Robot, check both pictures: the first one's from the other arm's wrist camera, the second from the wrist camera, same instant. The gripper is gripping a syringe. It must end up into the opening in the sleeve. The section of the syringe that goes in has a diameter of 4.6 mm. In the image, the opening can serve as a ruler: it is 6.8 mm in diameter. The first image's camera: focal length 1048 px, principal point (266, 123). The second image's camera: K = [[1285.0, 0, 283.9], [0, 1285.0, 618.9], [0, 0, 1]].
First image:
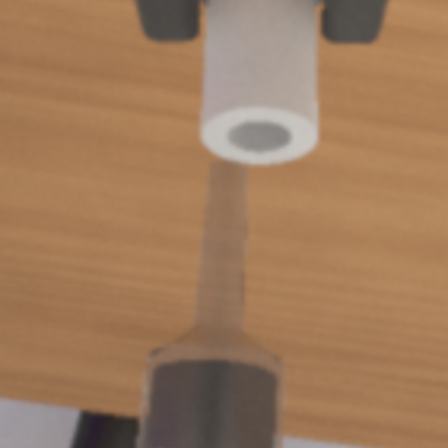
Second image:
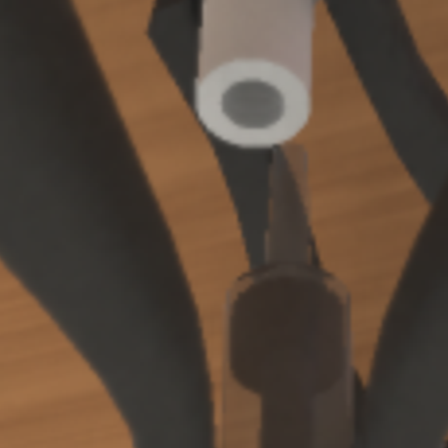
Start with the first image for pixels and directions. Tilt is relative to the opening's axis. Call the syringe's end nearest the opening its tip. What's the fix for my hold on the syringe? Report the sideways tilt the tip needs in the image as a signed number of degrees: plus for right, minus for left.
-2°
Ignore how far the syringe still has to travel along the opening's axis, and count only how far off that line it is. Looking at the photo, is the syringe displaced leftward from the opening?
Yes
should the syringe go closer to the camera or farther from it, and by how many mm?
farther from the camera, 3.1 mm
